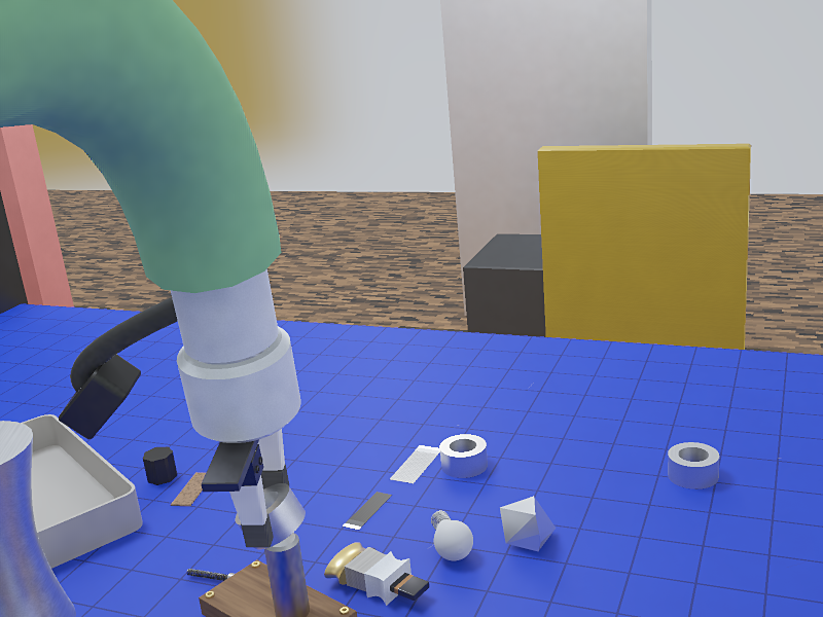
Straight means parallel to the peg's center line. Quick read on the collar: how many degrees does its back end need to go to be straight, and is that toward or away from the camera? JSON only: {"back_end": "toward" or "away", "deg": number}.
{"back_end": "toward", "deg": 6.2}

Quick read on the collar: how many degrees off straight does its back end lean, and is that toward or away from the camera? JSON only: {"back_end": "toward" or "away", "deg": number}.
{"back_end": "away", "deg": 6.2}

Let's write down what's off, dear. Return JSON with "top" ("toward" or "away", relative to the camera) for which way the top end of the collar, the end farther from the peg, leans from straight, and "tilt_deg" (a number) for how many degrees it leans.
{"top": "away", "tilt_deg": 6.2}

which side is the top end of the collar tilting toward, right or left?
left

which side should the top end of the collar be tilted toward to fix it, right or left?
right

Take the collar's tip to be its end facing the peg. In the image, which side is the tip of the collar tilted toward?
Right
